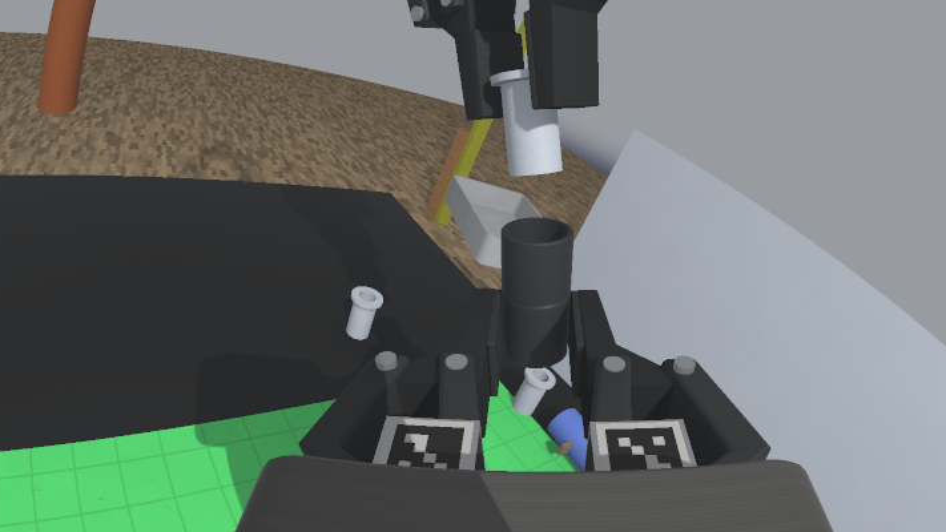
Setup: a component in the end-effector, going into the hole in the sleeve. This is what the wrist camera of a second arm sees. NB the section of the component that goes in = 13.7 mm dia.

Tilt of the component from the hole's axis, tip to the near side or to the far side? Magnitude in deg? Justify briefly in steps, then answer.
If it were straight, the component would be seen about 75° from end-on
It's seen about 86° from end-on
Its rear end leans 86 - 75 = 11° to the far side, so its tip points to the near side
Answer: 11 degrees to the near side

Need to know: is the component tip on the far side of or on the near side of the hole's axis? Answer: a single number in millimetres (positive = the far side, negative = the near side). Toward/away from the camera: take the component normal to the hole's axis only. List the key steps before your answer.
Tip at (536, 172), hole at (537, 229)
Gap along the axis ≈ 12.0 mm
Pushed straight in, it lands at (535, 216)
Its miss has a component of 13.5 px to the far side
Scale that way ≈ 1.39 px/mm
Offset = 13.5 / 1.39 = 9.7 mm
Answer: +9.7

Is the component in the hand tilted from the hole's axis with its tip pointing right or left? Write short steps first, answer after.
Tip at (536, 172)
20 mm back along its center line: (528, 95)
If it were straight, that would be at (538, 95)
The difference has a component of 9.6 px left
At about 4.02 px/mm, that's 9.6 / 4.02 = 2.4 mm
Its rear end leans asin(2.4 / 20) = 7° that way, so its tip points right
Answer: Right
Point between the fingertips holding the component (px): (530, 112)
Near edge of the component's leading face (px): (535, 174)
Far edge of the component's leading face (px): (536, 170)
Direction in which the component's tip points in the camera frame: [0.09, 0.95, 0.31]
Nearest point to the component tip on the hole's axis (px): (538, 183)
